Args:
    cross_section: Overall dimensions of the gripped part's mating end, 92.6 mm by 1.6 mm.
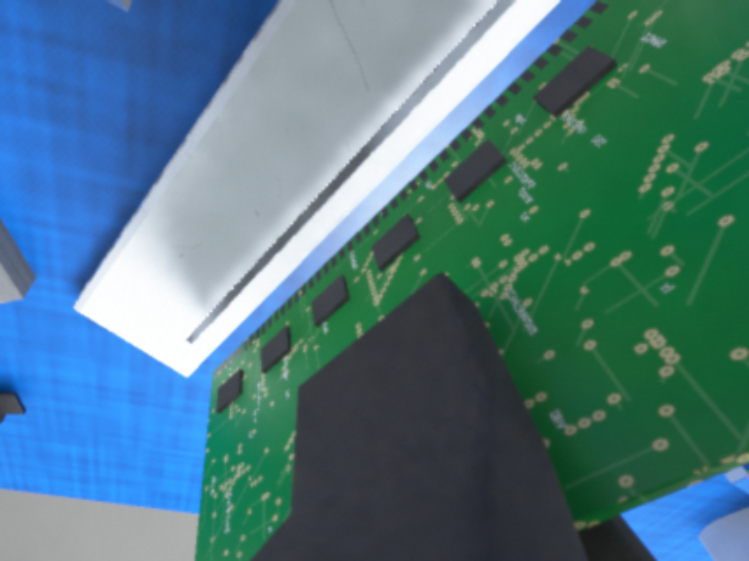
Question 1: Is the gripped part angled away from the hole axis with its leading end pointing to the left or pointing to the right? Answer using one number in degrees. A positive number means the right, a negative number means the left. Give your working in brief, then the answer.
Leading end at [369, 225]
20 mm back along its center line: [388, 285]
If it were straight, that would be at [387, 283]
The difference has a component of 1.1 px to the right
At about 6.84 px/mm, that's 1.1 / 6.84 = 0.2 mm
Its back end leans asin(0.2 / 20) = 1° that way, so its leading end points to the left
Final answer: -1
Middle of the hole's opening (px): [320, 201]
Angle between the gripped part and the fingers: 2°
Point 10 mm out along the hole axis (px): [324, 223]
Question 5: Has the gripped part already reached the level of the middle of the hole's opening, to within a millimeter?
No
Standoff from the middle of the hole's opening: 13.2 mm
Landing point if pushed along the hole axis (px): [360, 195]
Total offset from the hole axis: 7.9 mm
